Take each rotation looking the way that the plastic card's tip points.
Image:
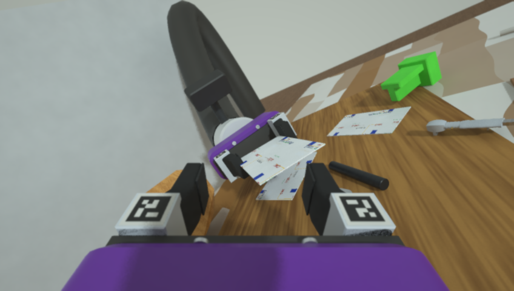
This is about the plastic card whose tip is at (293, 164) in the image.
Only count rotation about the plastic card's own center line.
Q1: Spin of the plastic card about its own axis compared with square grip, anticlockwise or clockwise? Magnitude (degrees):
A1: 5 degrees anticlockwise
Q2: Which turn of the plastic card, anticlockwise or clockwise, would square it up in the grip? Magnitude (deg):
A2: 5 degrees clockwise
